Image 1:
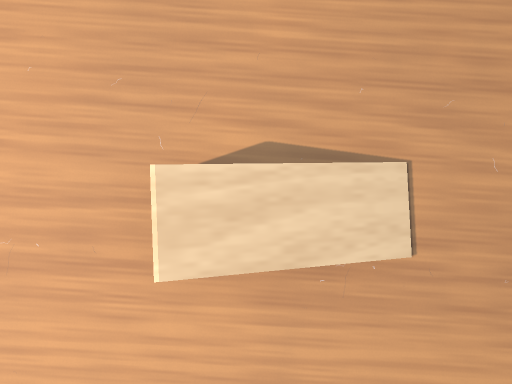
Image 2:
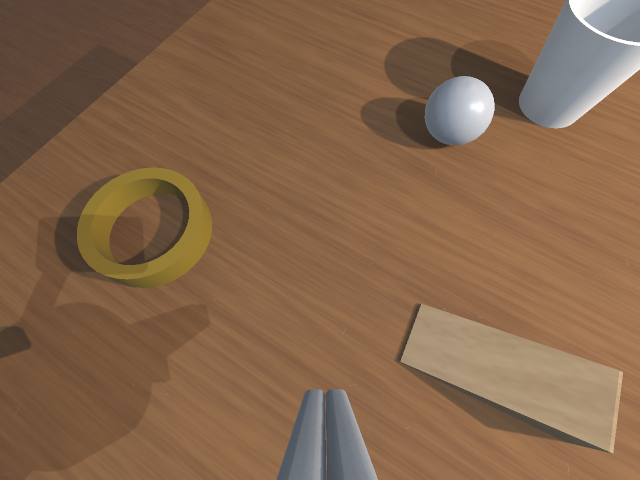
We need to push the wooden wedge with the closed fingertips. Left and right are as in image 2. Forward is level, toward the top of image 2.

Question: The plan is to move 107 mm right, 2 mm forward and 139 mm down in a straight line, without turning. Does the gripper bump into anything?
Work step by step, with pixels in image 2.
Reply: Path of the gripper's tip: (325, 406) to (483, 391)
Height above the table: 146 mm to 6 mm
After 157 mm, a finger hits the wooden wedge at (482, 396).
Answer: Yes.
